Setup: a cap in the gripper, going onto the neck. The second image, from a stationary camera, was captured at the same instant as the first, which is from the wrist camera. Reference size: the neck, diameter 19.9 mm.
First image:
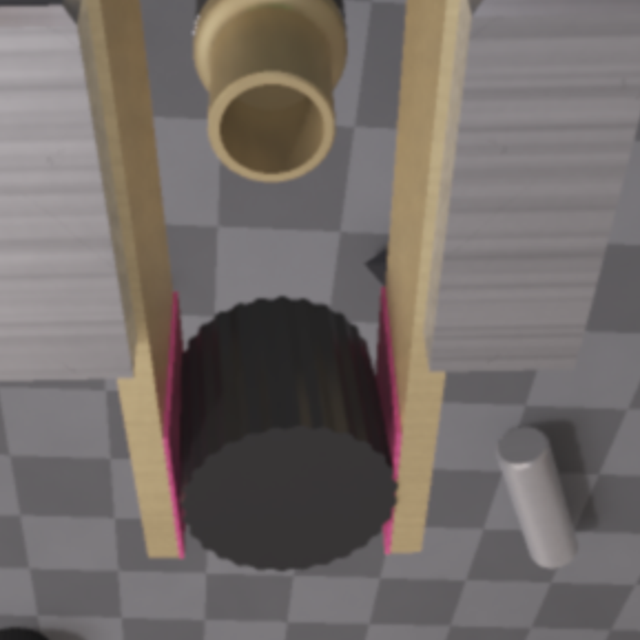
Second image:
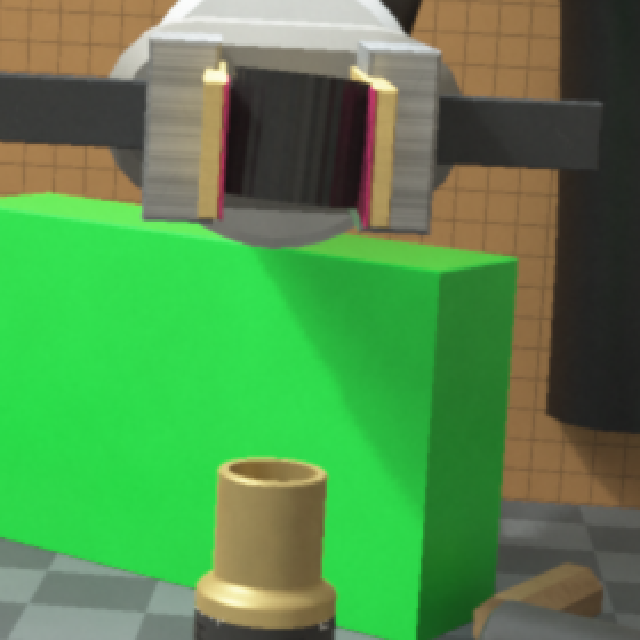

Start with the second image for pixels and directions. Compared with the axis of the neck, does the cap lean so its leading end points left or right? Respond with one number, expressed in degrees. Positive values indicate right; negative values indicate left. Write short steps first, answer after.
Leading end at [288, 200]
20 mm back along its center line: [301, 87]
If it were straight, that would be at [294, 87]
The difference has a component of 7.6 px right
At about 5.67 px/mm, that's 7.6 / 5.67 = 1.3 mm
Its back end leans asin(1.3 / 20) = 4° that way, so its leading end points left
Answer: -4
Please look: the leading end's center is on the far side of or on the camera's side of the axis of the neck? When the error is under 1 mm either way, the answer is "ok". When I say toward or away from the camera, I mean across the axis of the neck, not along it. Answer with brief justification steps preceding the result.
The second image: leading end at [288, 200], neck at [273, 470]
The first image: leading end at [274, 373], neck at [271, 130]
Let g be the gap along the axis, d the offset away from the second image's camera, and s the offset to the right in the second image
s ≈ 0.0 mm
In the second image it looks 48.0 mm out along the axis: 0.97 g + 0.23 d = 48.0
In the first image it looks 30.0 mm out along the axis: 0.56 g - 0.83 d + 0.02 s = 30.0
Solving: g = 50.0 mm, d = -2.4 mm
Answer: camera's side
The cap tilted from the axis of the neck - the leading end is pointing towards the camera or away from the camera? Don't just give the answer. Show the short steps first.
If it were straight, the cap would be seen about 84° from end-on
It's seen about 88° from end-on
Its back end leans 88 - 84 = 4° away from the camera, so its leading end points towards the camera
Answer: towards
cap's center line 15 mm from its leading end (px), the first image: [284, 457]
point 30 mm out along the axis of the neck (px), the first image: [273, 255]
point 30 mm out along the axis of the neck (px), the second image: [282, 308]
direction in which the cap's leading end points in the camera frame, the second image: [-0.12, 0.99, 0.08]
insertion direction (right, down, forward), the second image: [-0.05, 0.99, 0.15]
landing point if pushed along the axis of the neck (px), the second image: [272, 474]
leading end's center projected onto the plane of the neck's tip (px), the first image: [271, 144]
